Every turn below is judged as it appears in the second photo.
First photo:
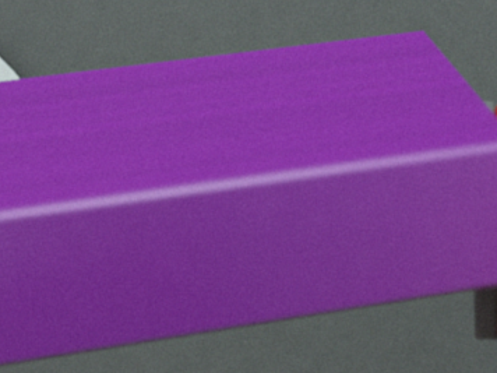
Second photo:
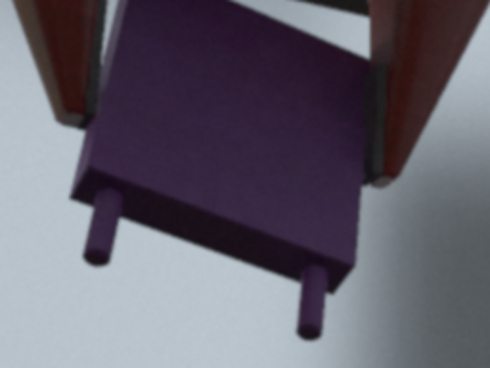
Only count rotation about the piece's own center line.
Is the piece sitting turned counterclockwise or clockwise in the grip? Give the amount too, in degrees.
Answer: Clockwise, 5.0°

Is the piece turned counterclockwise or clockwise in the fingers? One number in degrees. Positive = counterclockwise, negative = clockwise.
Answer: -5.0
